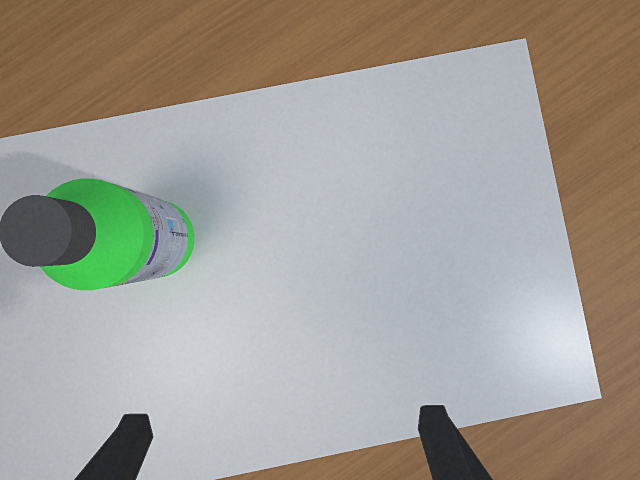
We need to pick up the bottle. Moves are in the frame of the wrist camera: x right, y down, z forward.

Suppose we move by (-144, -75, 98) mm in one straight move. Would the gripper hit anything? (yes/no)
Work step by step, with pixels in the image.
Path of the gripper's tip: (285, 421) to (26, 195)
Height above the table: 165 mm to 66 mm
After 151 mm, a finger hits the bottle at (141, 230).
Answer: yes
